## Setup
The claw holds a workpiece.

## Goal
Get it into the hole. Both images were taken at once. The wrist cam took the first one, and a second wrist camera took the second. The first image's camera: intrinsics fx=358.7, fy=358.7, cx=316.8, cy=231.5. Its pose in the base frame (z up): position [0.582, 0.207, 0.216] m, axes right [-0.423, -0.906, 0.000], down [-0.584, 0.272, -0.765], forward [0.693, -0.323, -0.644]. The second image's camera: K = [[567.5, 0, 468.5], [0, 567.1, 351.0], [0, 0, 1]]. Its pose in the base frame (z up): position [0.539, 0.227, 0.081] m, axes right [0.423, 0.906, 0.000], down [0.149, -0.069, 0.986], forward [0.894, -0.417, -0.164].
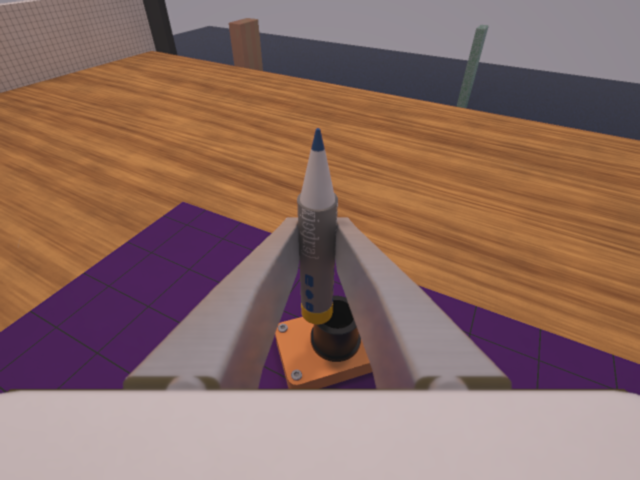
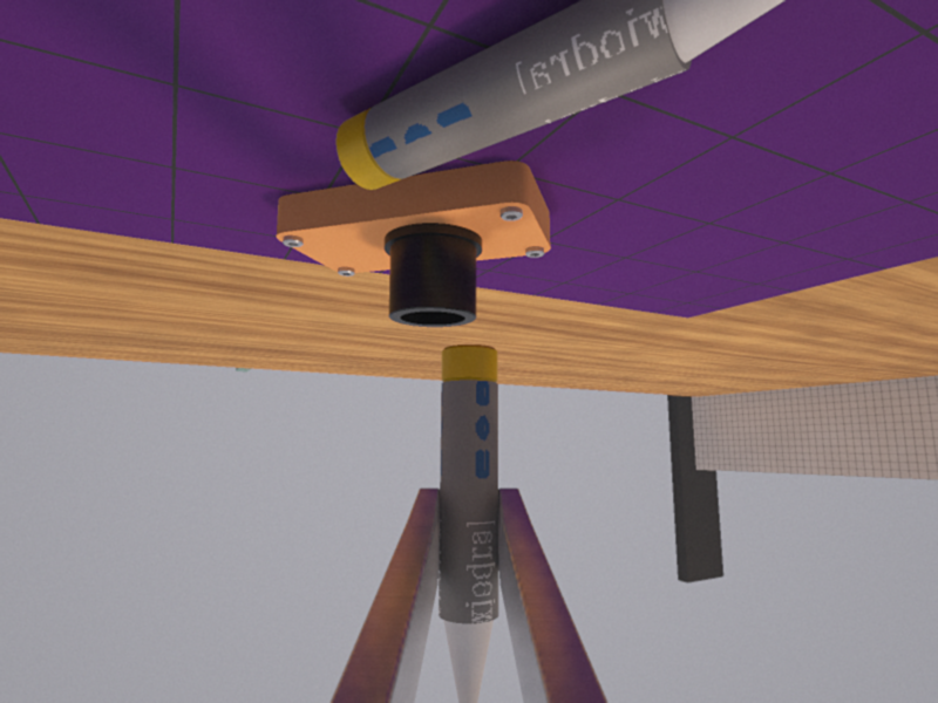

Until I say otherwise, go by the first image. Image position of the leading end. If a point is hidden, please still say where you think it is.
(316, 312)
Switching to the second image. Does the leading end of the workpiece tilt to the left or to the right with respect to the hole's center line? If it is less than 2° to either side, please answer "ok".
ok
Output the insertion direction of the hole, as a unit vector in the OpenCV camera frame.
[0.00, -0.99, 0.16]
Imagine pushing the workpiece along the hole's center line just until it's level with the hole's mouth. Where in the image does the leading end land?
(469, 313)
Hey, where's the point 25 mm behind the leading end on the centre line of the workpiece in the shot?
(469, 429)
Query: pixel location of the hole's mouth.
(432, 318)
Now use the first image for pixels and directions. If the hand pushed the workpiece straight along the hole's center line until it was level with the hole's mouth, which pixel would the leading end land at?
(316, 324)
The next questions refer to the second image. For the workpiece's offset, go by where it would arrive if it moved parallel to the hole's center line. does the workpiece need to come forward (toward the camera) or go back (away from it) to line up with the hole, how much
back, 8.1 mm
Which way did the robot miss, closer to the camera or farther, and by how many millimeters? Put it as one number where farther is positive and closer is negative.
-8.1 mm
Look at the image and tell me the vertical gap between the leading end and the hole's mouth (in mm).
11.3
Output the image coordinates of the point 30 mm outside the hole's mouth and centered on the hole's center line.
(431, 410)
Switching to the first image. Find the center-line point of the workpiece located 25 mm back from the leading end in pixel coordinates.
(317, 282)
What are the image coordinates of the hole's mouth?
(336, 313)
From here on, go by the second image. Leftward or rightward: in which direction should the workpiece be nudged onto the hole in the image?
Leftward
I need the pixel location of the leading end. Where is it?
(469, 348)
